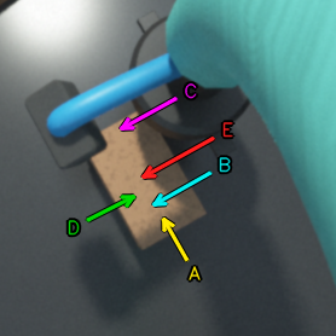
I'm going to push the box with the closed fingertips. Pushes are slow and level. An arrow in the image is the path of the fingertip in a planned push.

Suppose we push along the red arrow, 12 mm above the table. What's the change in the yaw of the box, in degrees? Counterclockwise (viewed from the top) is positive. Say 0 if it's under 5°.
0
